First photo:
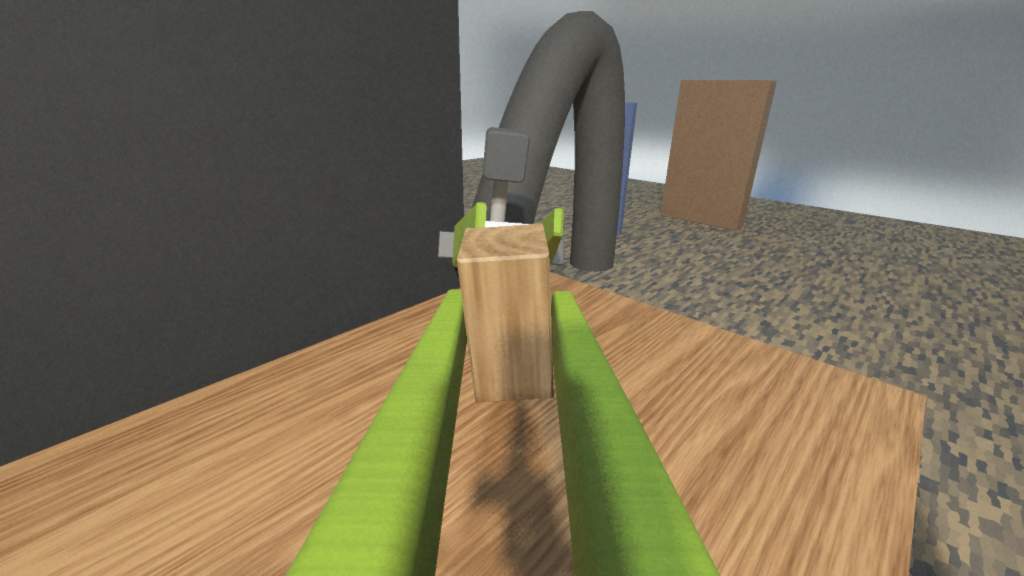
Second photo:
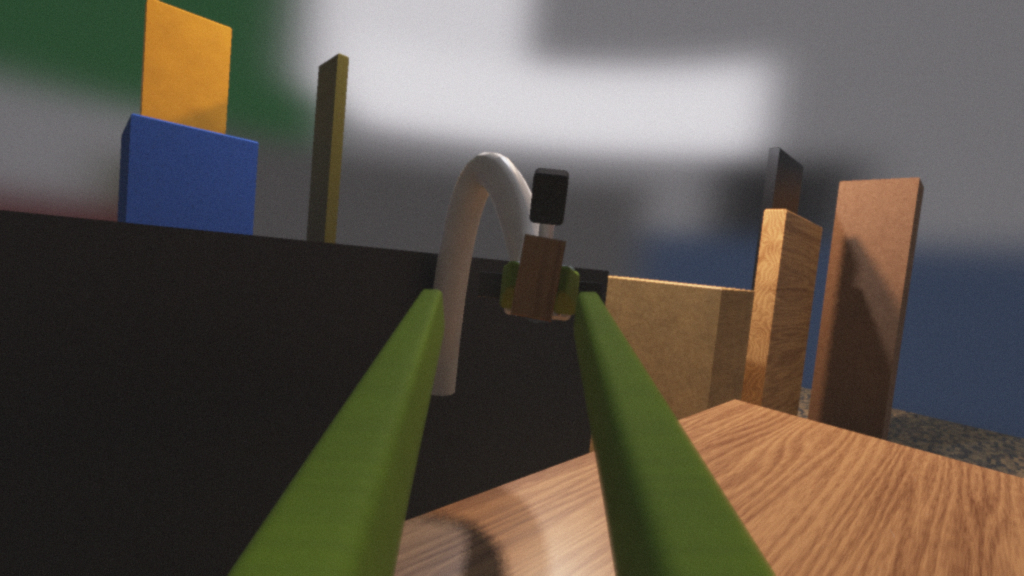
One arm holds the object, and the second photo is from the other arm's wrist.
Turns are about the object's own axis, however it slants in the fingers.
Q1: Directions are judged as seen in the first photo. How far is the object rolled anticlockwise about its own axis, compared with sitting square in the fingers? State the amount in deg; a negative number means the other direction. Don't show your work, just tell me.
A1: 5
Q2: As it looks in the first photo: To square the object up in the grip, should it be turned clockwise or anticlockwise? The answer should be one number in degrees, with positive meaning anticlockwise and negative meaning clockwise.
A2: -5
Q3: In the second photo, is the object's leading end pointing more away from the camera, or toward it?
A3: toward
